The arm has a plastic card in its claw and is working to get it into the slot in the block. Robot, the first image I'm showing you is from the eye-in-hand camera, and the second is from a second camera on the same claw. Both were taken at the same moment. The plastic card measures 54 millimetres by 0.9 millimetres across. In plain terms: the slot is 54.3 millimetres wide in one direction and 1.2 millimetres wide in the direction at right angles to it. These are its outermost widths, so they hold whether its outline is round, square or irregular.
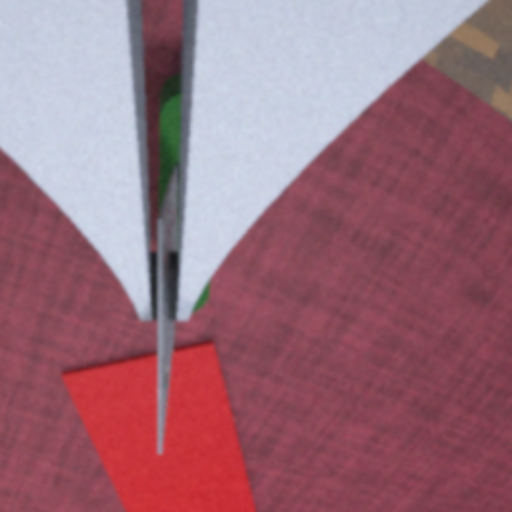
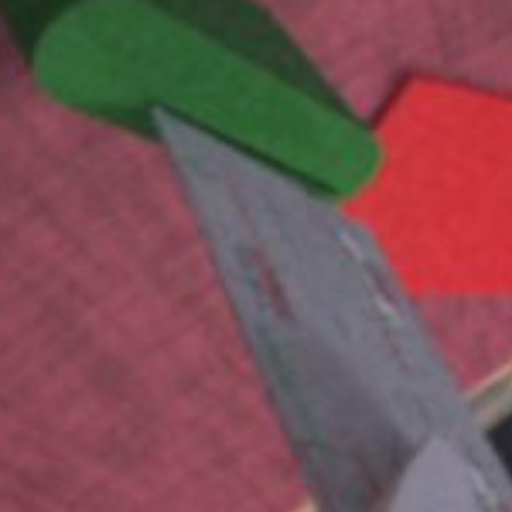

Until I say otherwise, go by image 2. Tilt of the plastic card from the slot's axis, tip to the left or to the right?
Right
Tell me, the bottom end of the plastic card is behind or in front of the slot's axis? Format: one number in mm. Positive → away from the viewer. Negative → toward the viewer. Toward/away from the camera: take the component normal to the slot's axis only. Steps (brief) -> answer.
Image 2: tip at (268, 172), slot at (253, 151)
Image 1: tip at (175, 243), slot at (175, 236)
Let g be the gap along the axis, d the offset away from image 2's camera, and s the offset to the right in image 2
s ≈ 0.0 mm
In image 2 it looks 4.3 mm out along the axis: 0.79 g + 0.61 d = 4.3
In image 1 it looks 2.3 mm out along the axis: 0.42 g + 0.84 d + 0.33 s = 2.3
Solving: g = 5.4 mm, d = 0.0 mm
Answer: 0.0
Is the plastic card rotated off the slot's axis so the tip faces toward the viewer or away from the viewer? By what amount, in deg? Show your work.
If it were straight, the plastic card would be seen about 54° from end-on
It's seen about 45° from end-on
Its back end leans 54 - 45 = 9° toward the viewer, so its tip points away from the viewer
Answer: 9° away
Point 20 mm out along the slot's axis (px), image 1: (176, 262)
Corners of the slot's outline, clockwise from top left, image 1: (175, 165), (178, 165), (175, 299), (172, 299)
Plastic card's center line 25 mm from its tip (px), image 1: (172, 263)
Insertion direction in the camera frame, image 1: [0.01, -0.60, 0.80]
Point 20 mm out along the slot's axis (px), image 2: (311, 231)
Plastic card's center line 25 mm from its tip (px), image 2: (320, 275)
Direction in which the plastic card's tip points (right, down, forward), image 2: [-0.42, -0.75, 0.51]
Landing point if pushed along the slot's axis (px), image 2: (253, 151)
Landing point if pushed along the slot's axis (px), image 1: (175, 236)
